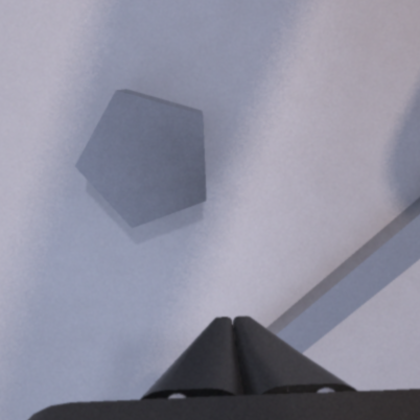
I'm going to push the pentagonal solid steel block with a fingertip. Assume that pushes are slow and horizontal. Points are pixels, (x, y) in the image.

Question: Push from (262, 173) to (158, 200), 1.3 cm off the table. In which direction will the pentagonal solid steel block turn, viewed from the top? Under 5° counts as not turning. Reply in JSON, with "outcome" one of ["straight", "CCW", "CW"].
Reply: {"outcome": "CW"}
